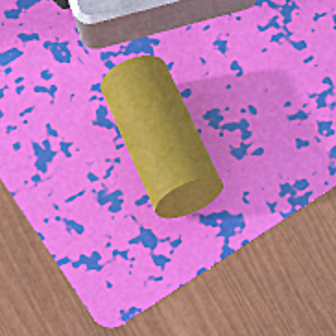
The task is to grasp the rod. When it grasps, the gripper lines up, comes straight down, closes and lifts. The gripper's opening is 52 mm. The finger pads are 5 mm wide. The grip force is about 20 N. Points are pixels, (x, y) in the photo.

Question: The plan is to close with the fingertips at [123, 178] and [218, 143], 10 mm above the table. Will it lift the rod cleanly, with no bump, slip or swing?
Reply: Yes.
